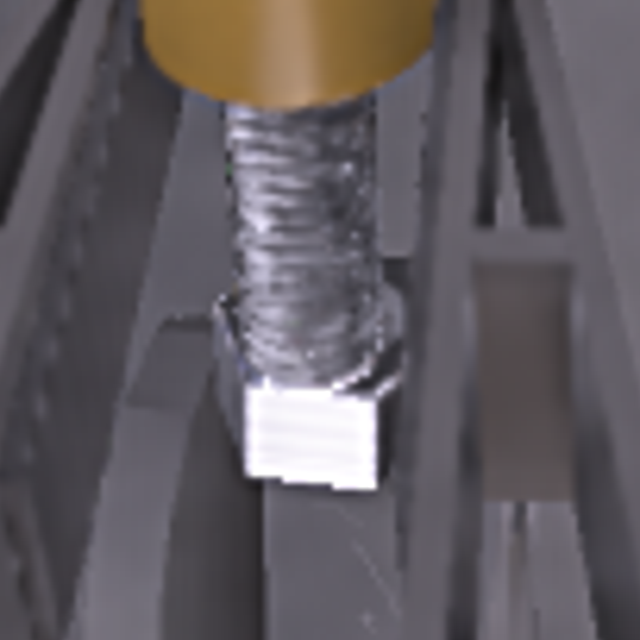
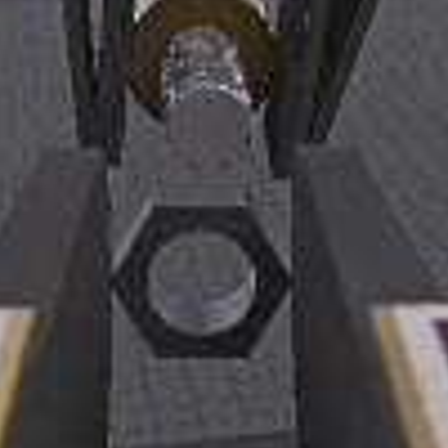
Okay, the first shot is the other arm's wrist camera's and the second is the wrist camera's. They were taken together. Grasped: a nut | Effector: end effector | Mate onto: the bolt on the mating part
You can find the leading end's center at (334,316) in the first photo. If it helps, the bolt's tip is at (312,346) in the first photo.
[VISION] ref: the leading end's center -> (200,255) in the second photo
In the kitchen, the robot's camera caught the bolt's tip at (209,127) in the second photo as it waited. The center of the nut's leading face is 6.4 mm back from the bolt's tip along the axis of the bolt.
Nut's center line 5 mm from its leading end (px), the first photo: (333,382)
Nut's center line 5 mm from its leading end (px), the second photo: (201,275)
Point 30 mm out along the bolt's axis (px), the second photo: (226,259)
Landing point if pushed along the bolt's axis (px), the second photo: (198,227)
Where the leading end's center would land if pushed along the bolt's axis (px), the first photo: (330,233)

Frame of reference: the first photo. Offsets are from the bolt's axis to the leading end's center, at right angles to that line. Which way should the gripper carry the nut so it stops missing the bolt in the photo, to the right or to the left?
It should carry it to the left.

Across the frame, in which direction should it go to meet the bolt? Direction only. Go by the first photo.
left

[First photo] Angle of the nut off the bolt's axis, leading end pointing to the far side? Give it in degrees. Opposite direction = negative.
2.4

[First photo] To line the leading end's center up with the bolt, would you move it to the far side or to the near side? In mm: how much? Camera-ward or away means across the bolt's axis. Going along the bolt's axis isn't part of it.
Near side, 9.2 mm

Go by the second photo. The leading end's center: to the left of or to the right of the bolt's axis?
Left
